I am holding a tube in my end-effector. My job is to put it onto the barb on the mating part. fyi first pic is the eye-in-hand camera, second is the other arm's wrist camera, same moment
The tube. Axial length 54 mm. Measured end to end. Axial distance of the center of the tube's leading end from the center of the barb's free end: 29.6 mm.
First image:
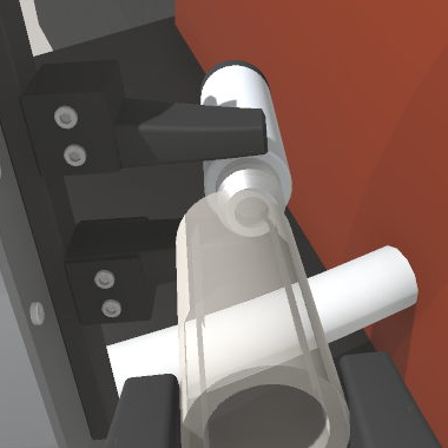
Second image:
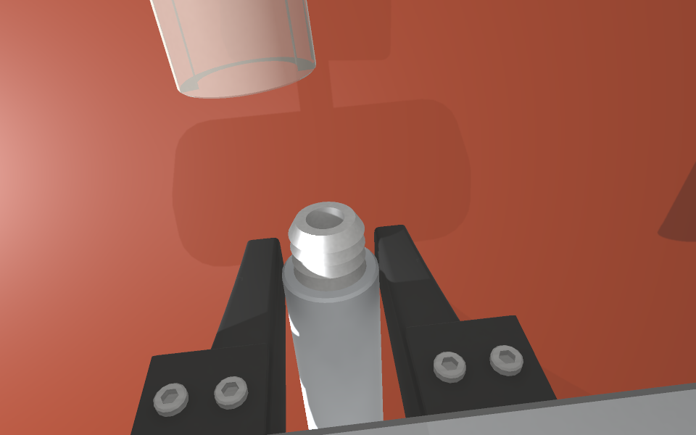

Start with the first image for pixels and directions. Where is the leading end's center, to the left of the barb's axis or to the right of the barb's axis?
left
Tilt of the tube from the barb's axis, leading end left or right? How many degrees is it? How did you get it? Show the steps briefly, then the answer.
Leading end at (234, 243)
50 mm back along its center line: (264, 417)
If it were straight, that would be at (253, 435)
The difference has a component of 13.1 px right
At about 7.96 px/mm, that's 13.1 / 7.96 = 1.6 mm
Its rear end leans asin(1.6 / 50) = 2° that way, so its leading end points left
=> 2 deg left
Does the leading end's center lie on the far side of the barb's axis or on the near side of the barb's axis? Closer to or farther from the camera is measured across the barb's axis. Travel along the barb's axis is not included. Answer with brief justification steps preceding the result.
The first image: leading end at (234, 243), barb at (252, 212)
The second image: leading end at (247, 75), barb at (325, 217)
Let g be the gap along the axis, d the offset away from the first image's camera, and s the offset to the right in the first image
s ≈ -4.0 mm
In the first image it looks 5.0 mm out along the axis: 0.45 g + 0.89 d + 0.02 s = 5.0
In the second image it looks 22.4 mm out along the axis: 0.83 g + 0.01 d + 0.55 s = 22.4
Solving: g = 29.8 mm, d = -9.3 mm
=> near side
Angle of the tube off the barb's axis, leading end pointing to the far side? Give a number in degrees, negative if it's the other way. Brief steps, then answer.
Leading end at (234, 243)
50 mm back along its center line: (264, 417)
If it were straight, that would be at (253, 435)
The difference has a component of 16.2 px to the near side
At about 5.88 px/mm, that's 16.2 / 5.88 = 2.8 mm
Its rear end leans asin(2.8 / 50) = 3° that way, so its leading end points to the far side
=> 3
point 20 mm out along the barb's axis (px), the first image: (258, 259)
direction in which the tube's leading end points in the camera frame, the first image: [-0.16, -0.54, 0.83]
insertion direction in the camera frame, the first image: [-0.13, -0.59, 0.80]
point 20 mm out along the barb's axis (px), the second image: (315, 119)
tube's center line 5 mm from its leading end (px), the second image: (240, 41)
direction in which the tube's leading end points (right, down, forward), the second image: [0.12, 0.84, 0.53]
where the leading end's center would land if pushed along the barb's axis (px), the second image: (275, 235)
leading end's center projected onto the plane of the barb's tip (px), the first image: (228, 174)
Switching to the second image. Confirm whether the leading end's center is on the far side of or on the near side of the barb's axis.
near side
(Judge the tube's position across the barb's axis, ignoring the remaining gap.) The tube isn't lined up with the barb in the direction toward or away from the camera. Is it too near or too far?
Too near
